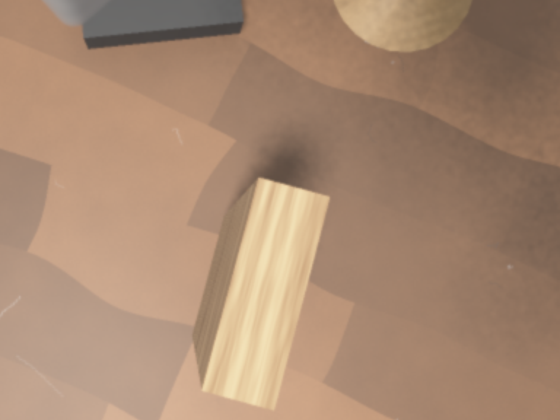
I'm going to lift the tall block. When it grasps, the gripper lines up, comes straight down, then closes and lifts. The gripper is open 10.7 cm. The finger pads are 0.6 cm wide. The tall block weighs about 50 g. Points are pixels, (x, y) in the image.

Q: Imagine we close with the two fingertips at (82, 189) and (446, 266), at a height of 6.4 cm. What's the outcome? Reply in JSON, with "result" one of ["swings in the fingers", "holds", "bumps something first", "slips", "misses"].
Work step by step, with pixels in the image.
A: Way in: clear.
The fingers overlap it by 4.1 cm from their tips.
Width at the pads: 1.6 cm
Once gripped, the pads press on it head-on.
Weight: about 50 g
Center of mass: (241, 285), 1.8 cm horizontally from the middle of where it's gripped
The pads can hold that.
Answer: {"result": "holds"}
